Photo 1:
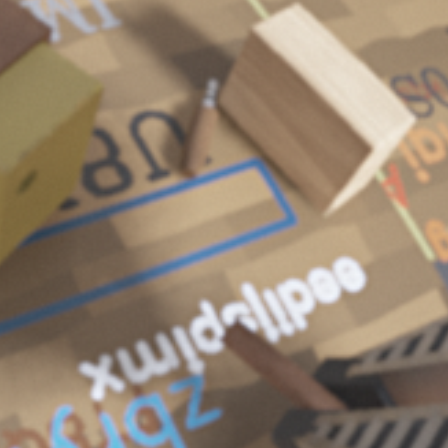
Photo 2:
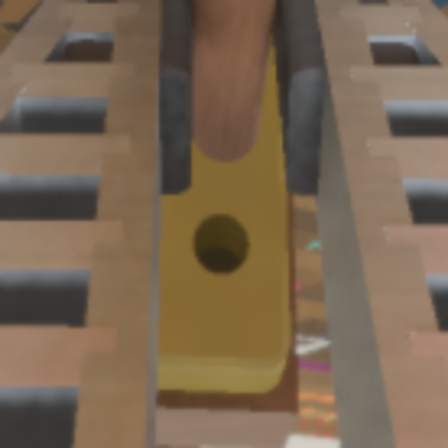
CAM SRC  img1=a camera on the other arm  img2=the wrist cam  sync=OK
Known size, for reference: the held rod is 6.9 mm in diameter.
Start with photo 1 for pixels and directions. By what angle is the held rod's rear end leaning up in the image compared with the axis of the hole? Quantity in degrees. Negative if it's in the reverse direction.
0

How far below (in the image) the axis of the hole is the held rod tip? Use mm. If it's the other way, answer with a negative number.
-2.5

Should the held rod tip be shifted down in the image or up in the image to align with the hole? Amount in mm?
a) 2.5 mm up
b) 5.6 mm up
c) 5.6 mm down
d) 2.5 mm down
d

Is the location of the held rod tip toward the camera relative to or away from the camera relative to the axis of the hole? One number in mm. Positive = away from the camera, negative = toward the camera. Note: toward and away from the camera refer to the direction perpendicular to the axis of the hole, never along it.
-2.6

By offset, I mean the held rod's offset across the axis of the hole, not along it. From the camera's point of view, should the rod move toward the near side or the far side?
Toward the far side.
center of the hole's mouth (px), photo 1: (26, 182)
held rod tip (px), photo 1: (227, 327)
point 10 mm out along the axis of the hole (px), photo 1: (59, 207)
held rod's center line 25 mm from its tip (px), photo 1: (311, 398)
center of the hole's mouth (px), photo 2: (221, 243)
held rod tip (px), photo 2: (224, 126)
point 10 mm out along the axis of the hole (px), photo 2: (222, 223)
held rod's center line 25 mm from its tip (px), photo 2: (231, 27)
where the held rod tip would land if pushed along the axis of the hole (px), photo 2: (214, 271)
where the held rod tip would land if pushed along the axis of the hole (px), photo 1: (30, 172)
